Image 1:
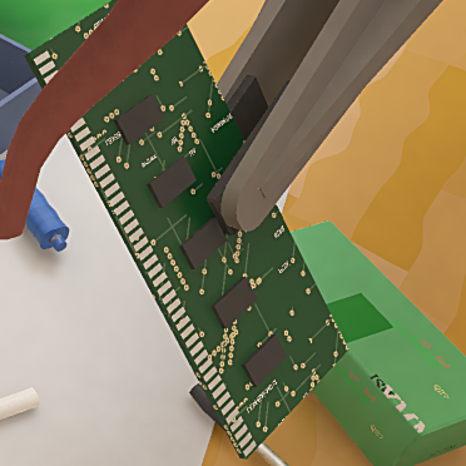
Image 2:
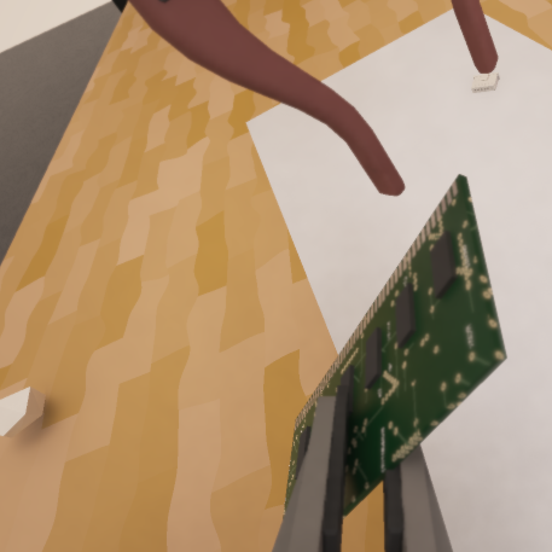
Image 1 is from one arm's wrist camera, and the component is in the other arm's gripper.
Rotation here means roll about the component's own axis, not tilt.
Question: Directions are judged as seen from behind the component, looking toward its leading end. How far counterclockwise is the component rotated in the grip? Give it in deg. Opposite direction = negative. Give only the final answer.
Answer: -22
